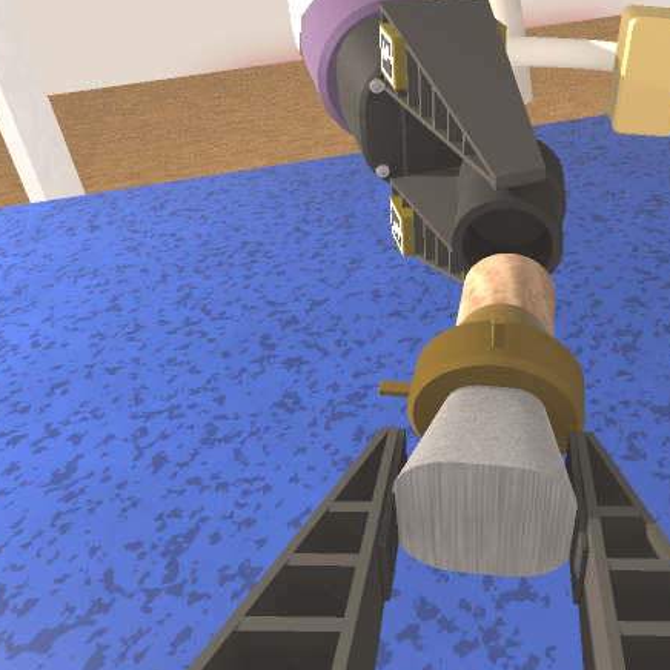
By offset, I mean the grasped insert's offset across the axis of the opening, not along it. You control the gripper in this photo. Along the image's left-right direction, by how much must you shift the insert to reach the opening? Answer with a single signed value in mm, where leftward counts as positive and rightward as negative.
+1.1 mm

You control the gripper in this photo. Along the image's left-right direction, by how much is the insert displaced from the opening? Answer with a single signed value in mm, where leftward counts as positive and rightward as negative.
-1.1 mm

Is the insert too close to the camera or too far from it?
Too close

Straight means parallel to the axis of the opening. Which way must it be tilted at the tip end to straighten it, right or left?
left

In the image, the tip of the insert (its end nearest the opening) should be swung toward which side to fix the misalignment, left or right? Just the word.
left

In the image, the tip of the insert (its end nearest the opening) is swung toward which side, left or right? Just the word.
right

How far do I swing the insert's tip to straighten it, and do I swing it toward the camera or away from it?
2.6°, away from the camera

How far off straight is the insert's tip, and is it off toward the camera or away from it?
2.6°, toward the camera

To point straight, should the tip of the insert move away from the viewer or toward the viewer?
away
